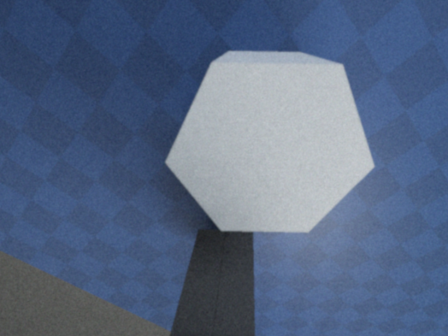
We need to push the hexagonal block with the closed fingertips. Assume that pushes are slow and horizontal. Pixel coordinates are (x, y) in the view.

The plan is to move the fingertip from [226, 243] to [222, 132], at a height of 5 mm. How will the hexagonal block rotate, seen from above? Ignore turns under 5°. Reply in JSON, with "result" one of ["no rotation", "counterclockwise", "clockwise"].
{"result": "clockwise"}
